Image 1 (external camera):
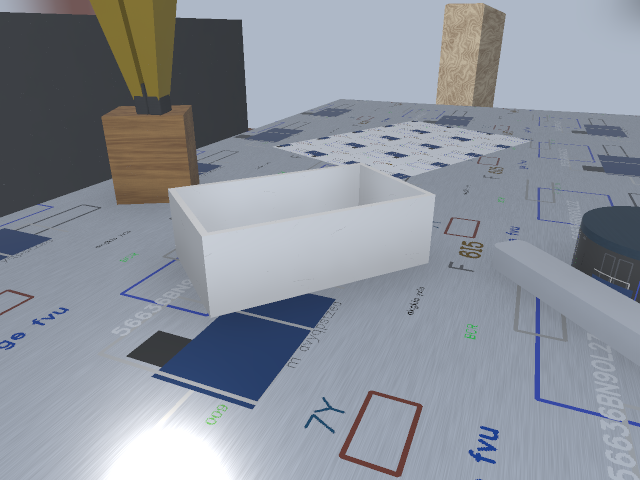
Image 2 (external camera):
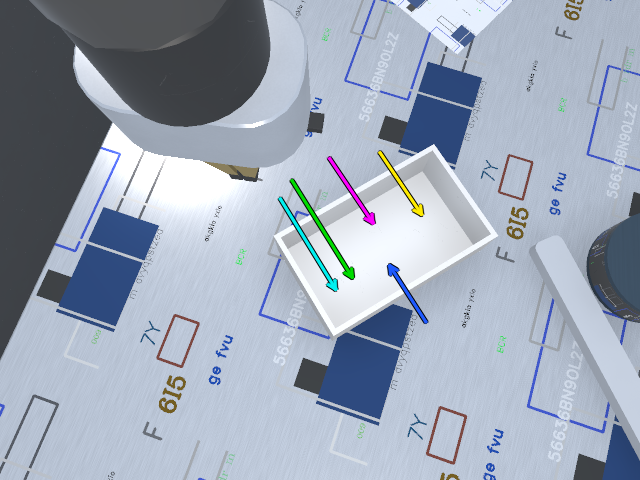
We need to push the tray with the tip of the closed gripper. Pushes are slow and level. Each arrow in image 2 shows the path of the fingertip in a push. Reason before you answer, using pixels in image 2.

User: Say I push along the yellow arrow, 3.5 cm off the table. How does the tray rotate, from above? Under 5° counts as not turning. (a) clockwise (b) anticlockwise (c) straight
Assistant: Center of mass: [381, 245]
Path: [379, 152] to [421, 214]
Looking along the push, its line passes 3.7 cm left of the center of mass.
Pushing on the left turns it clockwise.
Answer: a
